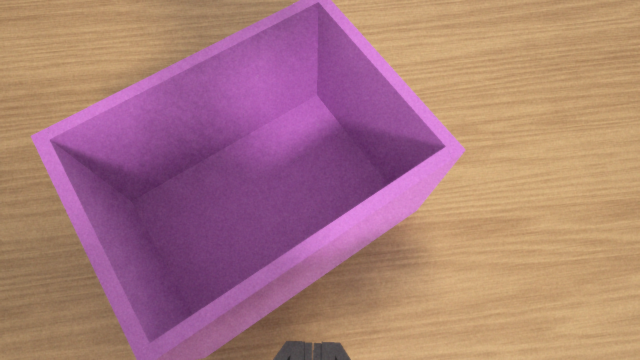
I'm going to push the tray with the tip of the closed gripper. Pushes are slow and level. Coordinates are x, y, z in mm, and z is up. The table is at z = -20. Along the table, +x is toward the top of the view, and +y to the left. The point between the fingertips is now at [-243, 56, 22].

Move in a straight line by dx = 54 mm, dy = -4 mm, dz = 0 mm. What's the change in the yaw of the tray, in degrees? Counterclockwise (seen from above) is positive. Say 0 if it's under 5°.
22

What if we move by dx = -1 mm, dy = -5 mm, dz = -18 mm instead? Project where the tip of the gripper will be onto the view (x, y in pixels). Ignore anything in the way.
[327, 354]

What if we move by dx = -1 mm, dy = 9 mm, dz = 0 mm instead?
[279, 357]

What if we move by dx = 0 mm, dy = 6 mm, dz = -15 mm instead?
[292, 351]
